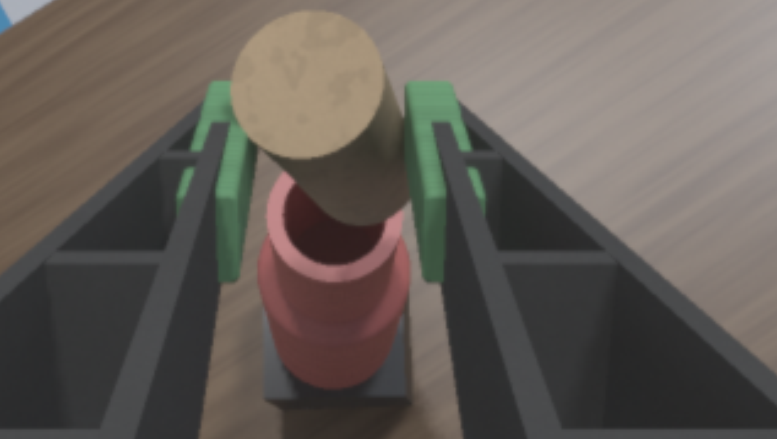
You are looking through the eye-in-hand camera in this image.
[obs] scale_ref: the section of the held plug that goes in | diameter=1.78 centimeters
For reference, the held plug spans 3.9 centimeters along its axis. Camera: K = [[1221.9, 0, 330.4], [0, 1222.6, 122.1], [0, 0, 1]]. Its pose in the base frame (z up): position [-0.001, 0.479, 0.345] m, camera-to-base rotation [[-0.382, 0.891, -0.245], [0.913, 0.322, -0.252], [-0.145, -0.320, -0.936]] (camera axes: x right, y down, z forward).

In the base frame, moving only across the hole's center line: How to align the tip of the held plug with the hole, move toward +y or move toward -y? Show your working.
Move to the right ≈ -4.3 mm, along [-0.38, 0.91, -0.15]
Move toward the bottom of the picture ≈ -1.3 mm, along [0.92, 0.39, 0.00]
y: -4.3 × 0.91 + -1.3 × 0.39 = -4.4 mm
Final answer: -y

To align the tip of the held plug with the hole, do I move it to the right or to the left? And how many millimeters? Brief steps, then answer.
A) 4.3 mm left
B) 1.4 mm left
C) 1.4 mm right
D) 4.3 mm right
Leading end at (363, 170), hole at (334, 214)
Gap along the axis ≈ 30.8 mm
Pushed straight in, it lands at (359, 222)
Its miss has a component of 24.5 px to the right
Scale that way ≈ 5.76 px/mm
Offset = 24.5 / 5.76 = 4.3 mm
Final answer: A

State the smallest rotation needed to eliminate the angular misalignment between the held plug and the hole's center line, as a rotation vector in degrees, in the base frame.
[-11, -5, 0]

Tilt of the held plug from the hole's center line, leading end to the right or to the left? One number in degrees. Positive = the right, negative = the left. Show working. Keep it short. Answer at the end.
Leading end at (363, 170)
30 mm back along its center line: (321, 106)
If it were straight, that would be at (369, 101)
The difference has a component of 48.2 px to the left
At about 7.9 px/mm, that's 48.2 / 7.9 = 6.1 mm
Its back end leans asin(6.1 / 30) = 12° that way, so its leading end points to the right
Final answer: 12

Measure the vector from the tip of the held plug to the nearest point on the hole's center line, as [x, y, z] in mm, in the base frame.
[0.4, -4.4, 0.6]

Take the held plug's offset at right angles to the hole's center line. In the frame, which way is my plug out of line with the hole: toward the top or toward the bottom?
bottom

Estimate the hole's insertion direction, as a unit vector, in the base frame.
[0.06, -0.13, -0.99]
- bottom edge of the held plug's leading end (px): (364, 225)
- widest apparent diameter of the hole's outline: 104 px
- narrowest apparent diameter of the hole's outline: 101 px
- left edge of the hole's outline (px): (282, 214)
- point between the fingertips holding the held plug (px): (330, 118)
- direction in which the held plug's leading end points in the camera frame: [0.20, 0.31, 0.93]
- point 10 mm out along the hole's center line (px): (334, 199)
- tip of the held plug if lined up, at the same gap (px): (335, 162)
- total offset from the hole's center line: 4.5 mm
